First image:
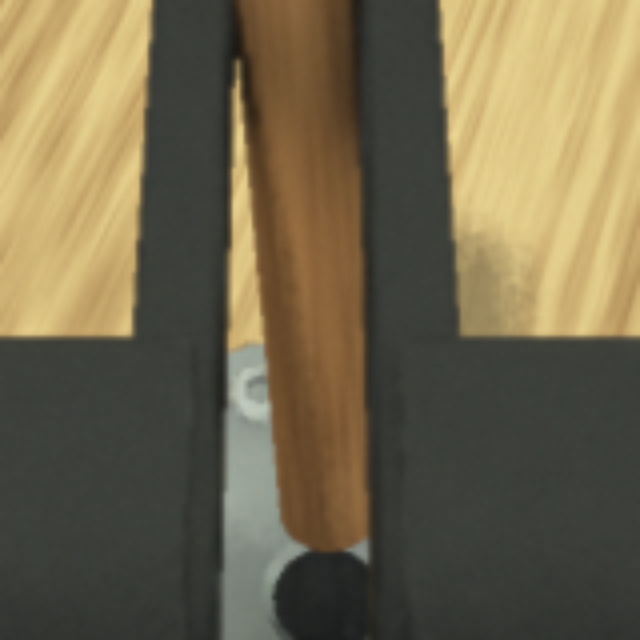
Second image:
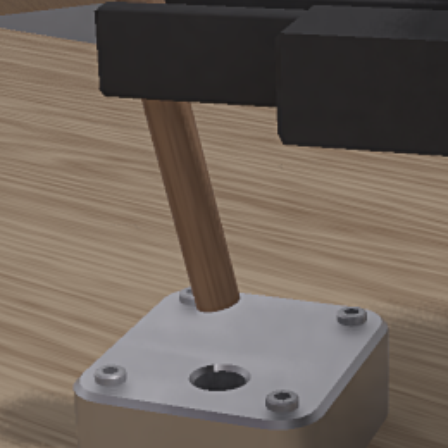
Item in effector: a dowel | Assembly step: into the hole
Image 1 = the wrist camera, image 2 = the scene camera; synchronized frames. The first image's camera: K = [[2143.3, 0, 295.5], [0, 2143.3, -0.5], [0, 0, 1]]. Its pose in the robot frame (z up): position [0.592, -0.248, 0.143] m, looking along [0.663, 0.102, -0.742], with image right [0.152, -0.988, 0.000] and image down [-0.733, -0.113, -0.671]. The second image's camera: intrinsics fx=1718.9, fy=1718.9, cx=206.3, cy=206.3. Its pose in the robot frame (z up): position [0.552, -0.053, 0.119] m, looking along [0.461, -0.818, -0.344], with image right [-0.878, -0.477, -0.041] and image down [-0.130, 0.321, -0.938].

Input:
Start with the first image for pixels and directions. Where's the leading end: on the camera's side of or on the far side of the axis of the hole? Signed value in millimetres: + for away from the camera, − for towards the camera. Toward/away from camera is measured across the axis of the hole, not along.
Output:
-0.3

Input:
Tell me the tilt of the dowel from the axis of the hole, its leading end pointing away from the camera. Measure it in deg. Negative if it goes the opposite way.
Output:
-11

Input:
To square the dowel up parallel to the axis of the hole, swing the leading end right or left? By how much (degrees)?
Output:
Left, 4°
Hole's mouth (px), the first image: (328, 593)
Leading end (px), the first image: (330, 510)
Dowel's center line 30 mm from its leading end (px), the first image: (303, 135)
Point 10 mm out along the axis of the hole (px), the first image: (329, 517)
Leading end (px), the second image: (218, 302)
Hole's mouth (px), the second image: (219, 377)
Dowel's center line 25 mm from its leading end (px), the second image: (173, 131)
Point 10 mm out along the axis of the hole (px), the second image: (216, 310)
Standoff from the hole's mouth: 11.3 mm
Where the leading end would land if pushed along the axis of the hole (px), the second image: (221, 377)
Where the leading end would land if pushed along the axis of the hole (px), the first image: (328, 597)

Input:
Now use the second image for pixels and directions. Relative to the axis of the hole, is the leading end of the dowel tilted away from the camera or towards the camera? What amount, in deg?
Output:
Towards, 1°
